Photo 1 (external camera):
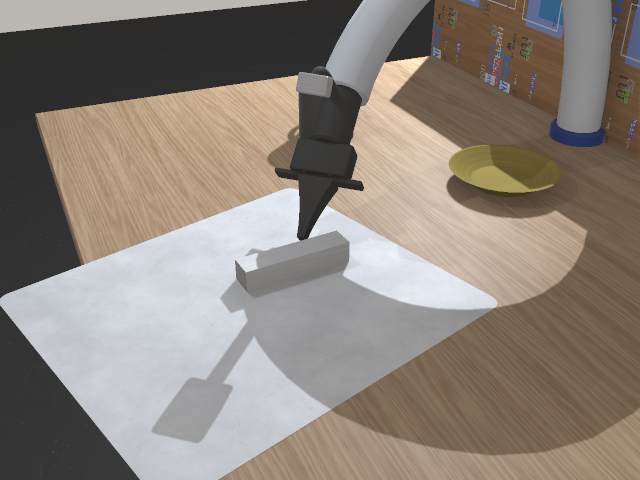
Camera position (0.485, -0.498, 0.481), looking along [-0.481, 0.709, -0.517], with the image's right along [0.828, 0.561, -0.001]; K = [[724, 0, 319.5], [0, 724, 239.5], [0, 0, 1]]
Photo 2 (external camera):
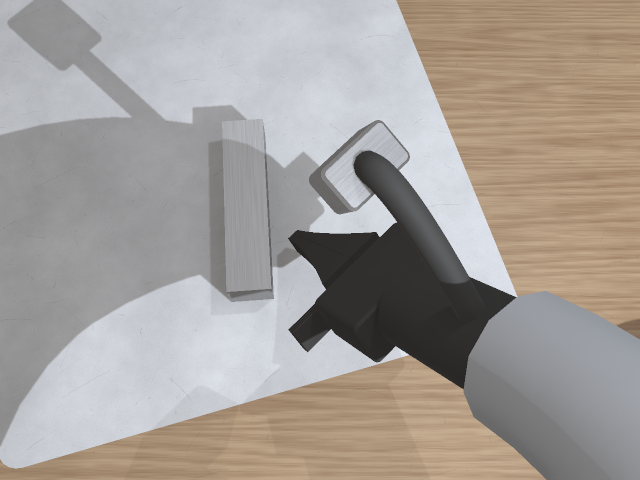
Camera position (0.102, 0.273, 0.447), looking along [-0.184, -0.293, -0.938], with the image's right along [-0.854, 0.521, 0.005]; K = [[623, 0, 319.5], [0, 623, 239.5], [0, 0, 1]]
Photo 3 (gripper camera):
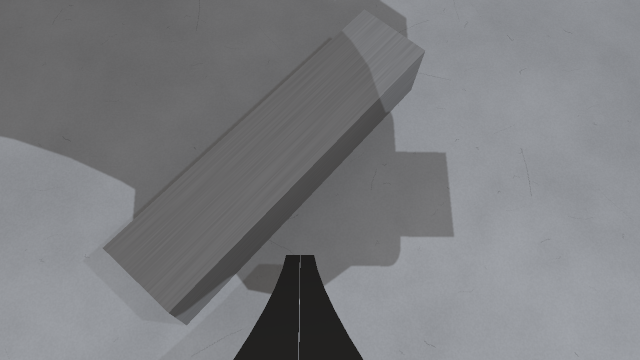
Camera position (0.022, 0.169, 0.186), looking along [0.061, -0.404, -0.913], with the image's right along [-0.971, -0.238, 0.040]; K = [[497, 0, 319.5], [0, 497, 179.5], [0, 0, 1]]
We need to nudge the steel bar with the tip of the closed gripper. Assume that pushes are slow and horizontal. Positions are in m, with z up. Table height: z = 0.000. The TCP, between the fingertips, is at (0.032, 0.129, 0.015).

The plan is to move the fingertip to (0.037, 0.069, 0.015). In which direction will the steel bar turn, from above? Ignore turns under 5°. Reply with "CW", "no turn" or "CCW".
CCW
